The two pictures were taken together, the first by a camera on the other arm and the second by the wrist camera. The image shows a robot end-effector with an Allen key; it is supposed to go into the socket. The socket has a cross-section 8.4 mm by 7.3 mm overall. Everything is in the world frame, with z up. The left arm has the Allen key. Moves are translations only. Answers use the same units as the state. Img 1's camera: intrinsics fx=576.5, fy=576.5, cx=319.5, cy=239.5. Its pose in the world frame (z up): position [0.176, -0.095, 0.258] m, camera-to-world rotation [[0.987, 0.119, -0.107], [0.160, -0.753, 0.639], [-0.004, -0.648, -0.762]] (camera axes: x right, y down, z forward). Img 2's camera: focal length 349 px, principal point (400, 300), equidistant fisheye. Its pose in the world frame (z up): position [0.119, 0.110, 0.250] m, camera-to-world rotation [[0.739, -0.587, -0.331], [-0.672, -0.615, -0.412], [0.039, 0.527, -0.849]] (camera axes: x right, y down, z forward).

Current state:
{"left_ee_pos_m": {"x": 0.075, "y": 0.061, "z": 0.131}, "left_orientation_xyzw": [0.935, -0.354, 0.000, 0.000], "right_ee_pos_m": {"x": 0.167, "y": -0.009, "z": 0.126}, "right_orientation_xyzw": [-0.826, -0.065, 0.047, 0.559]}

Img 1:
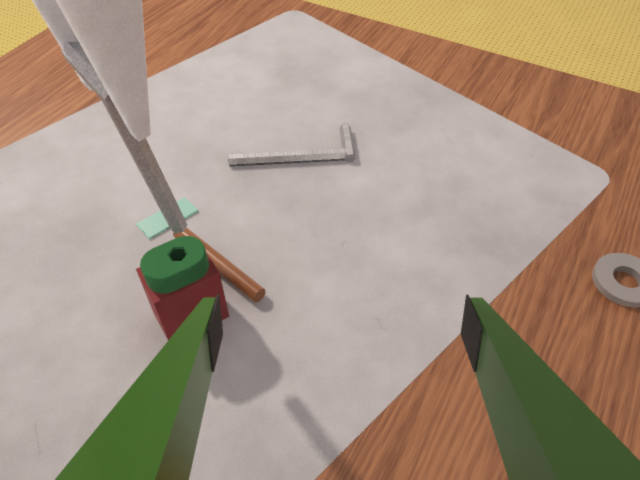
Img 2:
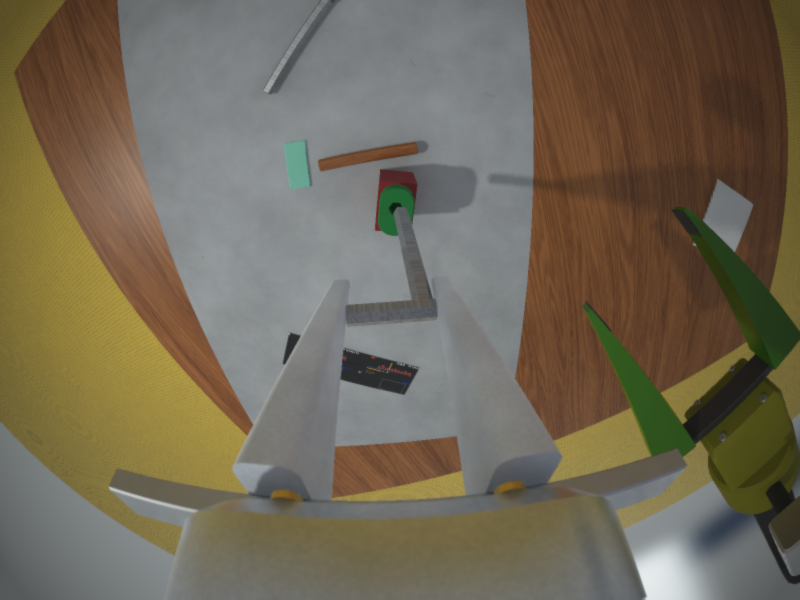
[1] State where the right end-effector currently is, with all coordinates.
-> {"x": 0.167, "y": -0.009, "z": 0.126}
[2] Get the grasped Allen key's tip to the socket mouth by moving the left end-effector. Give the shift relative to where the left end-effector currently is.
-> {"x": -0.004, "y": -0.001, "z": -0.018}
